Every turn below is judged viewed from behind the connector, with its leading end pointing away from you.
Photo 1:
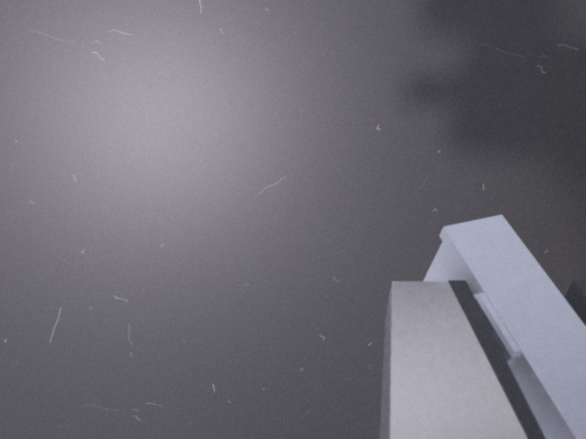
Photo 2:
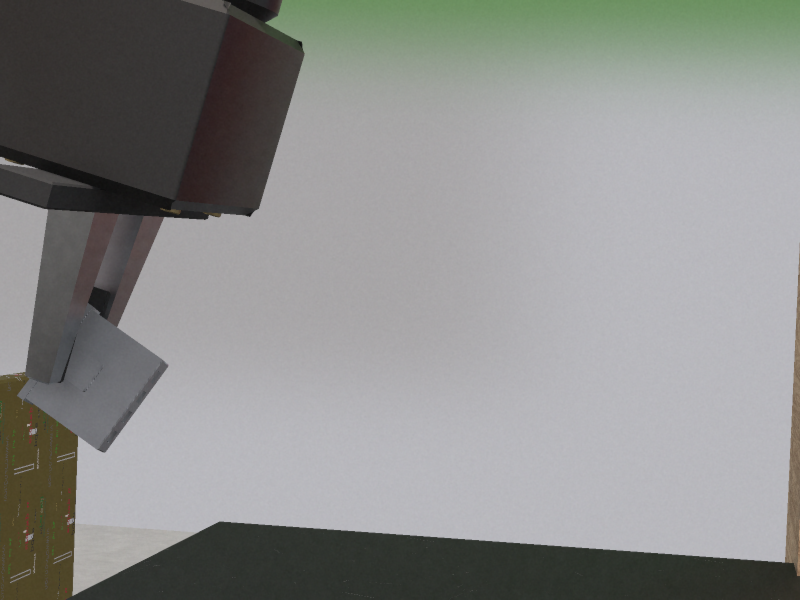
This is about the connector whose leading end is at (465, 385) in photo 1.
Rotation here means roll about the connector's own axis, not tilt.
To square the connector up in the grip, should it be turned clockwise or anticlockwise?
Clockwise
